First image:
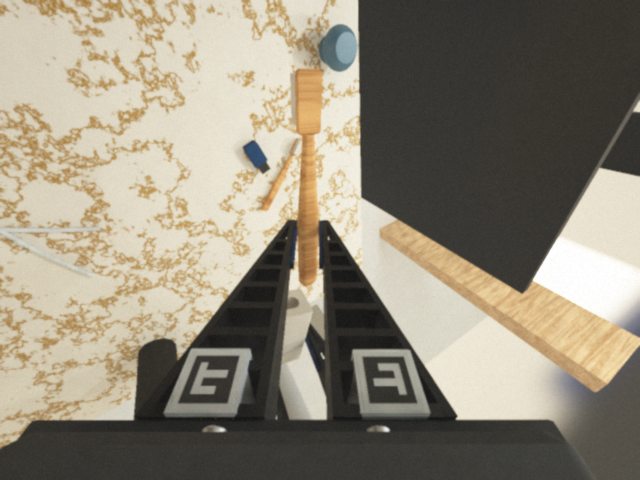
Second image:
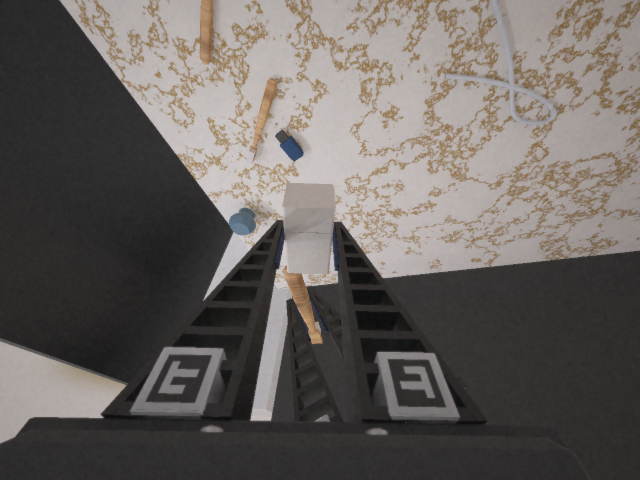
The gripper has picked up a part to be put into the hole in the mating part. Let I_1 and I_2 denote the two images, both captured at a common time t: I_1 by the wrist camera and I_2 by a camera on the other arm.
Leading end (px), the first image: (307, 282)
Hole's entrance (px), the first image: (289, 302)
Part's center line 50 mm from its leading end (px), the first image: (307, 223)
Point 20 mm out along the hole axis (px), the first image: (293, 281)
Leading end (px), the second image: (290, 266)
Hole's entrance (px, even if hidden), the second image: (308, 260)
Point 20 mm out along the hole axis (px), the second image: (308, 277)
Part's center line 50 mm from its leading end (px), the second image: (303, 303)
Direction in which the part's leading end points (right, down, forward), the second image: [-0.16, -0.72, -0.67]
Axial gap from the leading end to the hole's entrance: 12.3 mm
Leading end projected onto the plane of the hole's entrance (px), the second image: (289, 255)
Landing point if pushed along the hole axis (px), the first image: (304, 295)
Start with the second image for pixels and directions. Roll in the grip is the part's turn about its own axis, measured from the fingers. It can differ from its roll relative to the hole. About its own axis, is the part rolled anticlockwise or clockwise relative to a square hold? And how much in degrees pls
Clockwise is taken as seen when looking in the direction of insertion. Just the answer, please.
Anticlockwise, 24 degrees
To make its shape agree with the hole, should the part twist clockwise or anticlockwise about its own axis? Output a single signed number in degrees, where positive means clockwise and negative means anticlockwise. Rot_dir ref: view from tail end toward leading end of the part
-1
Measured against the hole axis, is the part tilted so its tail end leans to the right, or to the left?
Right
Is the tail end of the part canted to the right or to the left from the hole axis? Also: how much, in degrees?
Right, 11 degrees
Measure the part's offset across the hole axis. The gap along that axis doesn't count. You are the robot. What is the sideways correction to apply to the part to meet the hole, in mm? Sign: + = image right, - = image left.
+13.2 mm
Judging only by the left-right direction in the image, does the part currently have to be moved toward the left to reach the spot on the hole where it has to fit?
No
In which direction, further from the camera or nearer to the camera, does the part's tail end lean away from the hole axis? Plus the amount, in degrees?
Nearer, 1 degree
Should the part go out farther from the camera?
No
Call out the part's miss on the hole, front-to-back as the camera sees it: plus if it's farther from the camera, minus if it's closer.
+5.0 mm
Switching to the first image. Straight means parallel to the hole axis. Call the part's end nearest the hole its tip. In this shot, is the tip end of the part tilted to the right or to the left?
It's tilted to the right.
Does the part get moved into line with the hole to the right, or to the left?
left
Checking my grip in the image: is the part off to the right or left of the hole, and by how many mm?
Right, 9.7 mm
